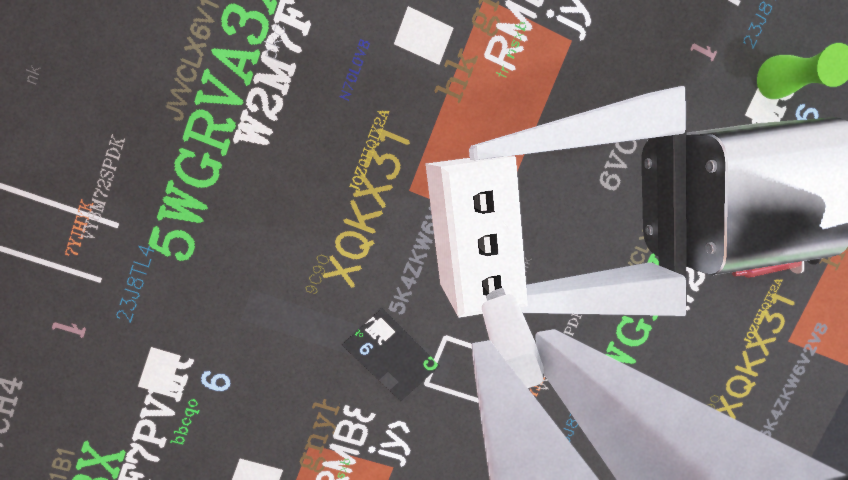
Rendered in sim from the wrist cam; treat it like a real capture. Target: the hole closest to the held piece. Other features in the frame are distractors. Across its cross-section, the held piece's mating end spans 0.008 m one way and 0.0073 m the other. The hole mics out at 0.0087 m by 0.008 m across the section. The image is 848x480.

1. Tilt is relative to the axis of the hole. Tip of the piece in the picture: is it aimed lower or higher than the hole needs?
higher
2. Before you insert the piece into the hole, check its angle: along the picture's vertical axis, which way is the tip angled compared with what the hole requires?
Up
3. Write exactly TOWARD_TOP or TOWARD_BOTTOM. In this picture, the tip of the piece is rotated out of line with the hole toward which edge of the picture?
TOWARD_TOP
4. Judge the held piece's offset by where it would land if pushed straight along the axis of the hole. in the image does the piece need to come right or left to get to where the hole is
right
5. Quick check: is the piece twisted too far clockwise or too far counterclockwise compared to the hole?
counterclockwise
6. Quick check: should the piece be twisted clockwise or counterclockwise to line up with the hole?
clockwise
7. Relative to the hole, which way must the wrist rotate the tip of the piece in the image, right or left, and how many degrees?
Left, 6 degrees
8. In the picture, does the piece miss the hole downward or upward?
It misses downward in the picture.
